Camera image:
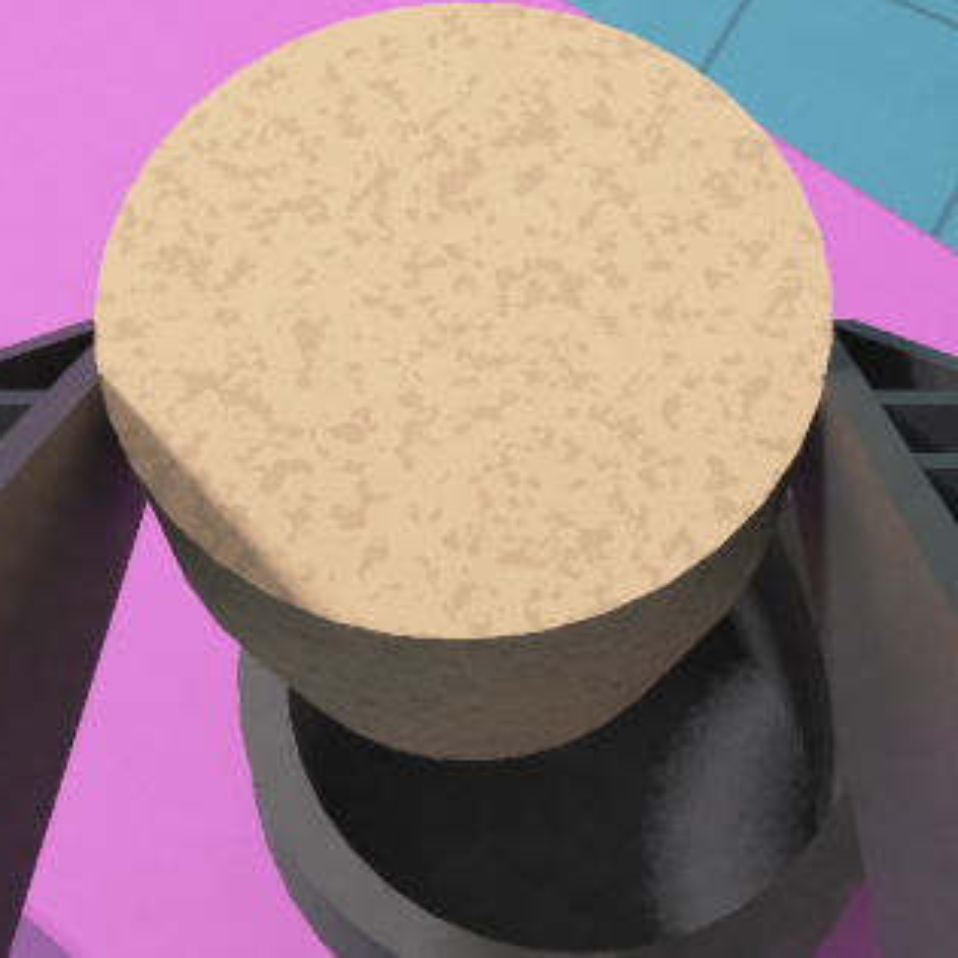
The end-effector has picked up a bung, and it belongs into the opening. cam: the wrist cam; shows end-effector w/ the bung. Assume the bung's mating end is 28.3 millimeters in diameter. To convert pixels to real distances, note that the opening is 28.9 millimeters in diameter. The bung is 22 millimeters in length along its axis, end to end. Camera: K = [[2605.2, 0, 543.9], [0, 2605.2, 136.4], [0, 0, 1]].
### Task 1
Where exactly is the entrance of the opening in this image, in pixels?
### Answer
(576,661)

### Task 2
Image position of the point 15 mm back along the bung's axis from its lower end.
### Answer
(468,383)

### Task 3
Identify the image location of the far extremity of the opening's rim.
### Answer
(582,404)

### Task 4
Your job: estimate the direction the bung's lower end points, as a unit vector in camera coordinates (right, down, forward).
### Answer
[0.00, 0.56, 0.83]

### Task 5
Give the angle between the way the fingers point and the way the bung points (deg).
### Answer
47

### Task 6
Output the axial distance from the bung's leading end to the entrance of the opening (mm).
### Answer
8.3

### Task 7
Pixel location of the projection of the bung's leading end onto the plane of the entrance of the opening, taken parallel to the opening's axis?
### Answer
(476,605)

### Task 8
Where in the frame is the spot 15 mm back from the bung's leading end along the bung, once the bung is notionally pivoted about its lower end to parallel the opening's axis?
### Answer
(475,388)

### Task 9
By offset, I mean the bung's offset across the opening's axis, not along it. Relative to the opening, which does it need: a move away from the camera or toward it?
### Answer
toward

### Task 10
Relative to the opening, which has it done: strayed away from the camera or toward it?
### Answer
away

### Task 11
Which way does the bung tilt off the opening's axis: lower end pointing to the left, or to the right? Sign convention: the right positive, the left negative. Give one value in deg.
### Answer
1
